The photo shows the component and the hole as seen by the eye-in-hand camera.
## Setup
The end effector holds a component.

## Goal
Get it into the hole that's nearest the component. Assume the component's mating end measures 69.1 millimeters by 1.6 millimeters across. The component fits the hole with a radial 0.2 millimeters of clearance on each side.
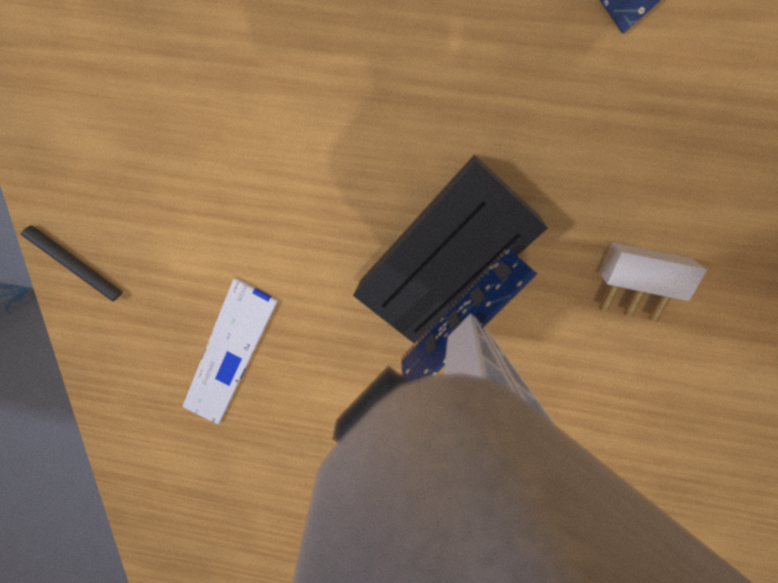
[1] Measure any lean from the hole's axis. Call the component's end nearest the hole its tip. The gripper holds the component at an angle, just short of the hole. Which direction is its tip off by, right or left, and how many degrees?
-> Left, 8.5 degrees

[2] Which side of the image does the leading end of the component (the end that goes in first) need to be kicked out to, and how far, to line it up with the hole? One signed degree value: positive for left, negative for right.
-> -8.5°

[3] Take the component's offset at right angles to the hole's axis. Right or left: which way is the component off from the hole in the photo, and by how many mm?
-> Left, 5 mm

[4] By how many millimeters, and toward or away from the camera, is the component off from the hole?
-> 3 mm away from the camera.

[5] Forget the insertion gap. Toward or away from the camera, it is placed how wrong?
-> Too far away from the camera

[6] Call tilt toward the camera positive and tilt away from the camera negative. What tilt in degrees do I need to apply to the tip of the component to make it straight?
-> +6.8°

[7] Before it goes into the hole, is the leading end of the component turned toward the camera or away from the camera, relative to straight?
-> away
